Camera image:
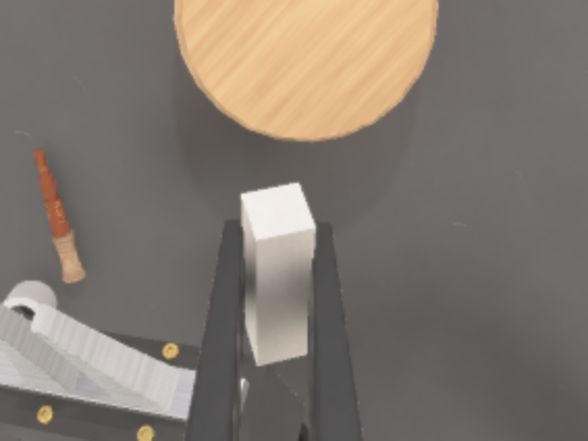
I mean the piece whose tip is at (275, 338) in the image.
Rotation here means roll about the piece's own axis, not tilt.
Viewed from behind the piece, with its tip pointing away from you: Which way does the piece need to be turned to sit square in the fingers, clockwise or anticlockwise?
clockwise
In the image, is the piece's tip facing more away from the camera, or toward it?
away
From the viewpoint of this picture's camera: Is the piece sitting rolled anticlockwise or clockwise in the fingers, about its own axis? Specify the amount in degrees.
anticlockwise, 16°
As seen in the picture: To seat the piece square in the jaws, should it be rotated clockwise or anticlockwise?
clockwise
